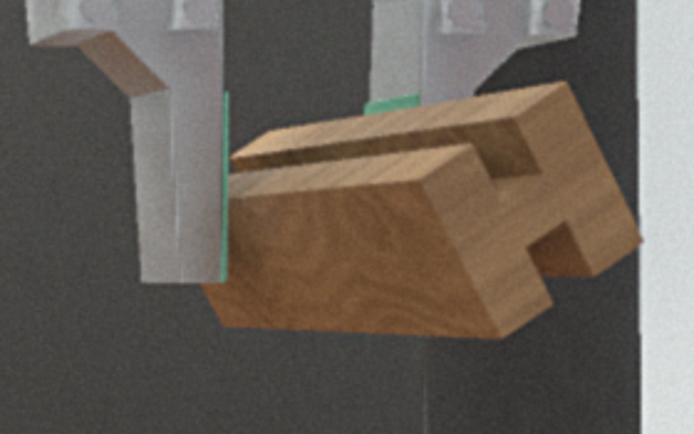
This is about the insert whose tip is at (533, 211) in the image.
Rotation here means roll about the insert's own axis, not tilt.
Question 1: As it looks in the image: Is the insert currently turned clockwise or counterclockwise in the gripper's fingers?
counterclockwise

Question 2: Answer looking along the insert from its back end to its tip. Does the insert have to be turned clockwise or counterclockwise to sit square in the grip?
counterclockwise

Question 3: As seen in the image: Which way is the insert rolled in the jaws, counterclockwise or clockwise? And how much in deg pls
counterclockwise, 31°

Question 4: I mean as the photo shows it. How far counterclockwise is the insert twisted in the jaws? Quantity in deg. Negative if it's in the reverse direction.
31
